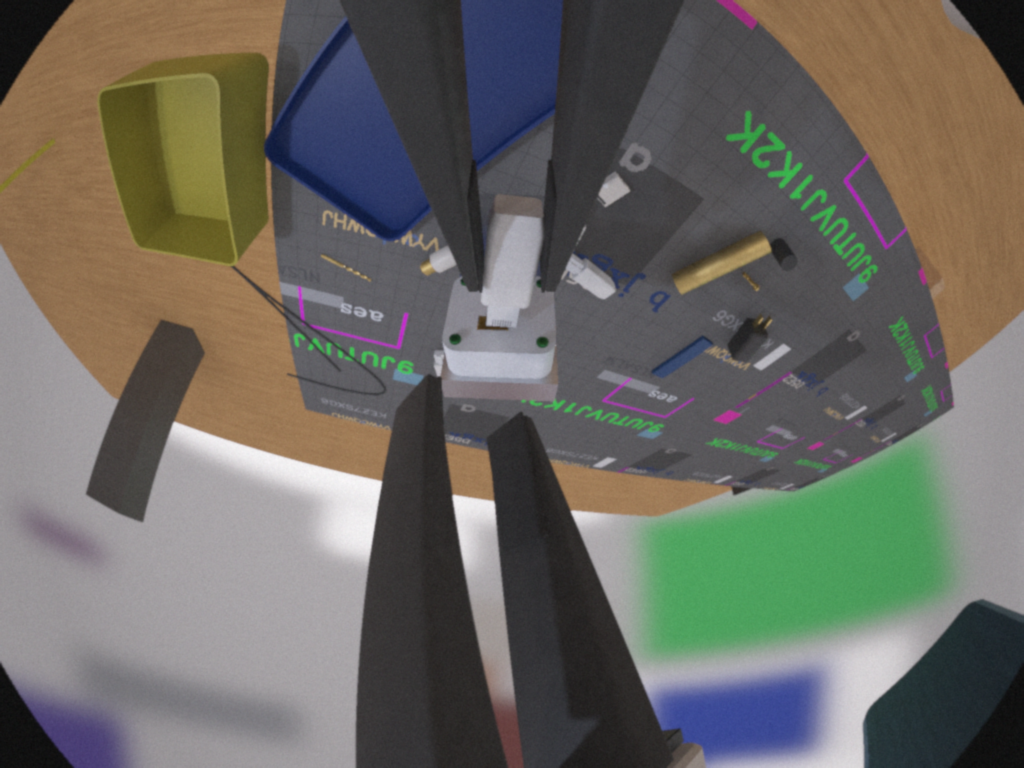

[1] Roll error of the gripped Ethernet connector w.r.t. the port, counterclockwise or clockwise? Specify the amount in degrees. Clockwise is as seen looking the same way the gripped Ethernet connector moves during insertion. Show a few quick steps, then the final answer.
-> Across its tip, its midline runs from (486, 319) to (515, 321)
Matched to the port, that would run from (486, 318) to (515, 322)
So it's rolled about 2° counterclockwise
Answer: Counterclockwise, 2 degrees
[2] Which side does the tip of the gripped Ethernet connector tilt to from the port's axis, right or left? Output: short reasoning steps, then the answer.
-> Tip at (501, 320)
50 mm back along its center line: (517, 213)
If it were straight, that would be at (499, 211)
The difference has a component of 18.2 px right
At about 3.32 px/mm, that's 18.2 / 3.32 = 5.5 mm
Its tail end leans asin(5.5 / 50) = 6° that way, so its tip points left
Answer: Left
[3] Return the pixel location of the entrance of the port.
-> (493, 323)
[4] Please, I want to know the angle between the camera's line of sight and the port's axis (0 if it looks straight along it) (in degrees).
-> 42 degrees
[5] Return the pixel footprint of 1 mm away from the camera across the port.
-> 1.8
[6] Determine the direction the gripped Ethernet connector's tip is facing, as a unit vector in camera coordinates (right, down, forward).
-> [-0.12, 0.52, 0.85]
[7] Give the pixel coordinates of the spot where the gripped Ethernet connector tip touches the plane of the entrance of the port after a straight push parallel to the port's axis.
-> (501, 324)
